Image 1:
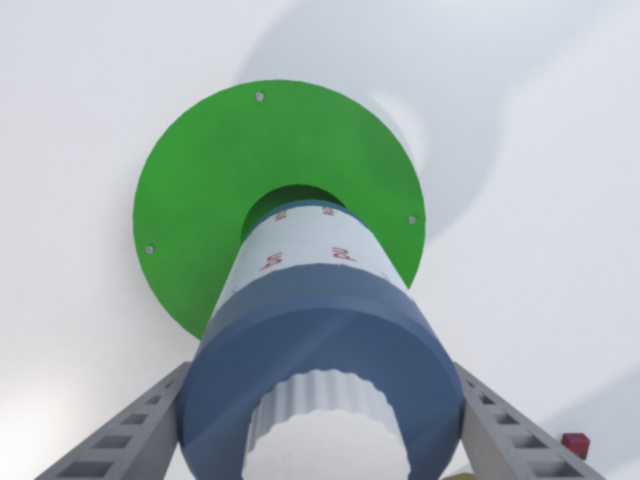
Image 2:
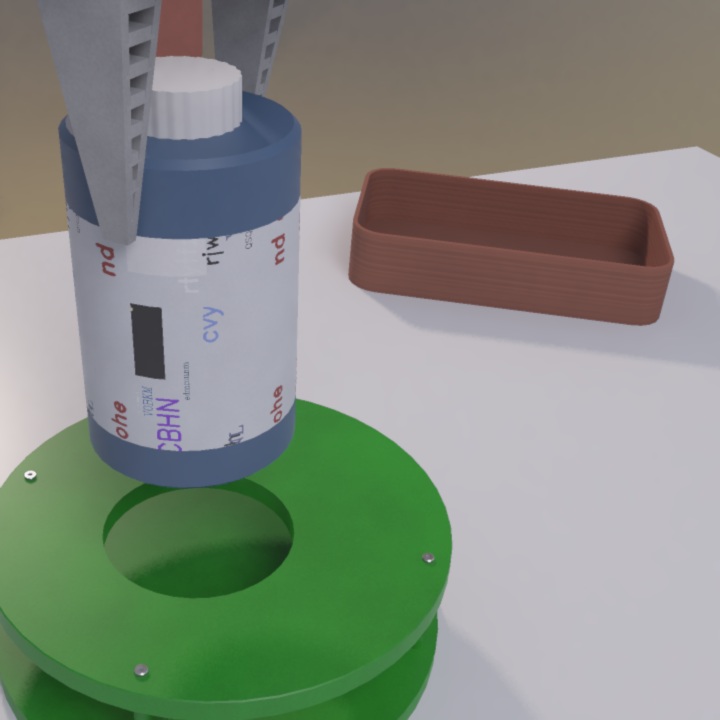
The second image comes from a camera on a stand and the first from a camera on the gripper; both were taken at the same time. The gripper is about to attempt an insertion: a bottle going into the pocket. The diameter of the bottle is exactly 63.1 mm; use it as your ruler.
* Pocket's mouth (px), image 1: x=299, y=242
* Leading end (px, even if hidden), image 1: x=310, y=268
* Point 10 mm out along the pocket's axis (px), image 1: x=299, y=247
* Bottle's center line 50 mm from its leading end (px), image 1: x=314, y=322
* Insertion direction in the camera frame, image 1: [-0.05, -0.25, 0.97]
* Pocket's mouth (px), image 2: x=199, y=529
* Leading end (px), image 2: x=193, y=429
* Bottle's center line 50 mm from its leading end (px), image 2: x=188, y=286
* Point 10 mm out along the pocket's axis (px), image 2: x=199, y=507
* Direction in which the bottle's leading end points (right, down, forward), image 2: [-0.05, 0.85, 0.52]
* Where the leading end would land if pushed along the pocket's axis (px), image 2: x=193, y=539
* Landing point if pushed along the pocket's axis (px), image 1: x=308, y=242

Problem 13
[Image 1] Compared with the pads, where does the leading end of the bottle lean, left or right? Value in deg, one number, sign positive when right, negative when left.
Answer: -2.9

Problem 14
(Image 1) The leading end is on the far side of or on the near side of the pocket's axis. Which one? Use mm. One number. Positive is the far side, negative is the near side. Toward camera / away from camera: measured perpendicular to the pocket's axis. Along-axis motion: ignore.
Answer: -0.1

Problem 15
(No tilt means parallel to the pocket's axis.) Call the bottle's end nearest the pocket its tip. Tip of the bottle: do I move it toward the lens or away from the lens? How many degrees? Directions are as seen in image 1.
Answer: Away from the lens, 2.0°

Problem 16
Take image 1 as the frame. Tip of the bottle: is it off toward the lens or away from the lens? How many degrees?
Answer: Toward the lens, 2.0°

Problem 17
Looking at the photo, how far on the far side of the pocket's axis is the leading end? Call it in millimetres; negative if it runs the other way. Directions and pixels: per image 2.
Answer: -4.5

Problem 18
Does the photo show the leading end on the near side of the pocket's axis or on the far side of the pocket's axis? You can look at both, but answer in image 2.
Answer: Near side
